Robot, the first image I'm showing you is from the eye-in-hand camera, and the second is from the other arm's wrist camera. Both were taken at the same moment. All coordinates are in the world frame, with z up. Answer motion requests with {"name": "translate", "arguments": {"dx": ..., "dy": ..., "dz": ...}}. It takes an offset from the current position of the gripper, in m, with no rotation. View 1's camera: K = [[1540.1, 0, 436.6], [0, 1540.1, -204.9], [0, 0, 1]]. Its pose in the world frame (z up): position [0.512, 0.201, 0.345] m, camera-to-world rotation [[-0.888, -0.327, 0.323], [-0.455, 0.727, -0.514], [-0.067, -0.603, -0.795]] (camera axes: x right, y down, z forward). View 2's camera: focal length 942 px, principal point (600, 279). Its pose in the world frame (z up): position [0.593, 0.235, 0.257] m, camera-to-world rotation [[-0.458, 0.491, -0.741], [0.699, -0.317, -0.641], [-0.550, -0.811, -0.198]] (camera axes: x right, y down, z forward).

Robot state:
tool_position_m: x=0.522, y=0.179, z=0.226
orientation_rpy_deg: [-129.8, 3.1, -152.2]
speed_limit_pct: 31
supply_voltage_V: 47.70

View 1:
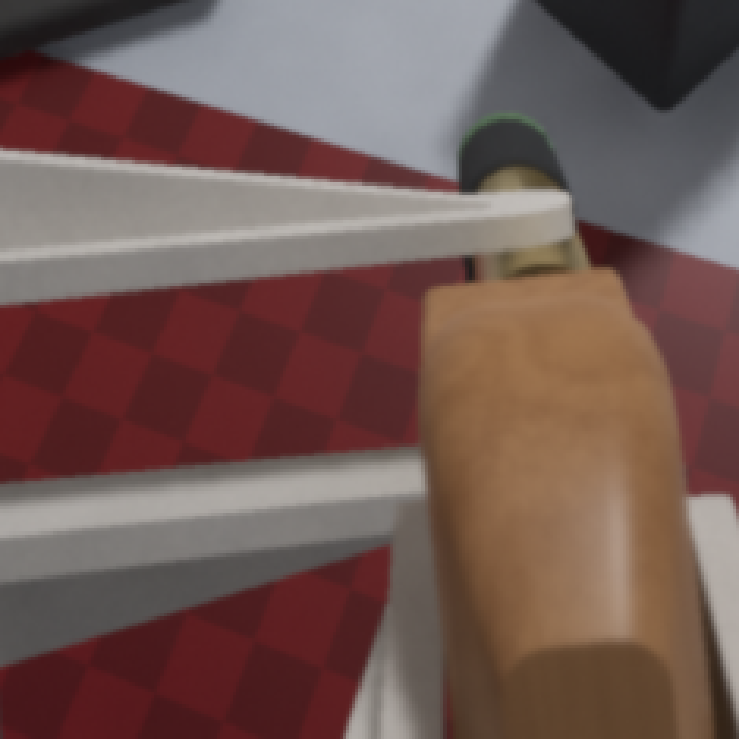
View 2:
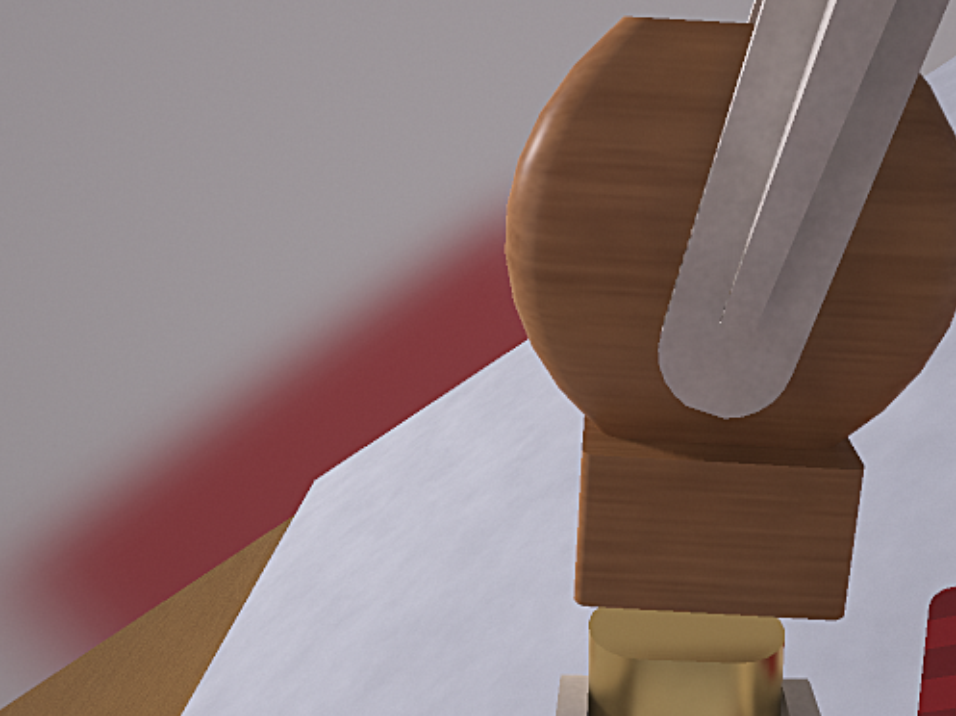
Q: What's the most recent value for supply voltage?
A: 47.70 V
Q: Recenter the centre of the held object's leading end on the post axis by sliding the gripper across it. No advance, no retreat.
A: {"name": "translate", "arguments": {"dx": -0.001, "dy": -0.002, "dz": 0.001}}
